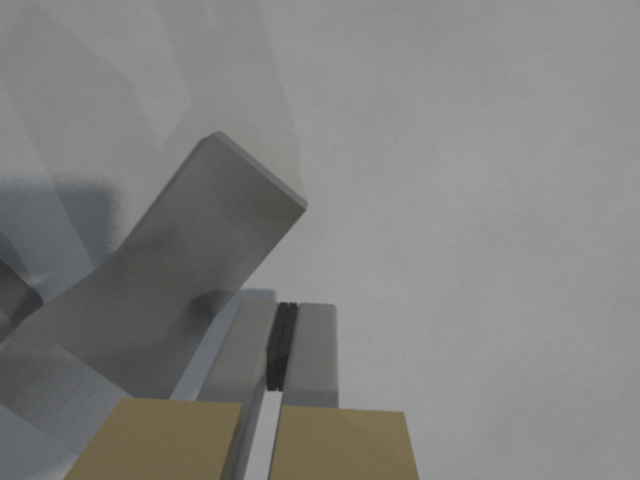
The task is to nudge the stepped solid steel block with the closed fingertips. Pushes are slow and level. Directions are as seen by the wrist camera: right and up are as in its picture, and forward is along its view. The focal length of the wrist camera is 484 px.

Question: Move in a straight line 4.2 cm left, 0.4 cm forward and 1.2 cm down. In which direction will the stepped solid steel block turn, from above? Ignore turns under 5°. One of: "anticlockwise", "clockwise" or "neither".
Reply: clockwise

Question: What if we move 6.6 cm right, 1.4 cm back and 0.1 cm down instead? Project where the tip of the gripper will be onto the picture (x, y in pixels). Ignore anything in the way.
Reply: [541, 330]

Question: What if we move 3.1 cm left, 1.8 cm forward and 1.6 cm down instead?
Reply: [195, 358]

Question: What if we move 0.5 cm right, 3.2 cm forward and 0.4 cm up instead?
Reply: [308, 293]
